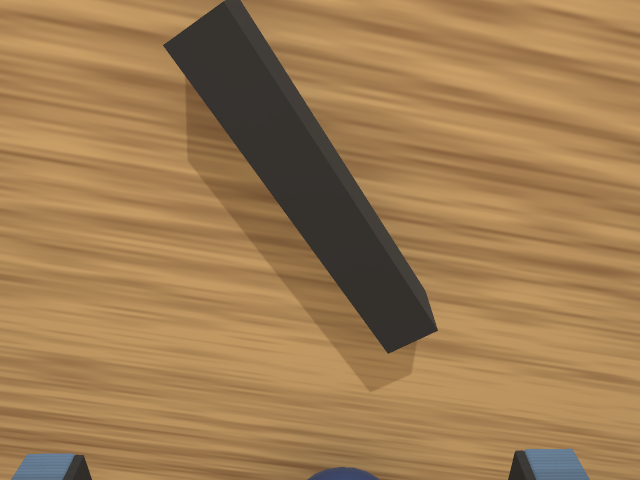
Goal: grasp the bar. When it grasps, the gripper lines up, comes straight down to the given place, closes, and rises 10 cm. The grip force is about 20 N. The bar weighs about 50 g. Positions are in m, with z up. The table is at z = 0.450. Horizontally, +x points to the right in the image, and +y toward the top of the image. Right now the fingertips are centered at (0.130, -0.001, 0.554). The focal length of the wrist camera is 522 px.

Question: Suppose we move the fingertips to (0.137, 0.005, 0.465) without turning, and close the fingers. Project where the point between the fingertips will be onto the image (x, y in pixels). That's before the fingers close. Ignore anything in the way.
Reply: (330, 224)

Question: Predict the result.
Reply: It's held firmly, and lifts cleanly.
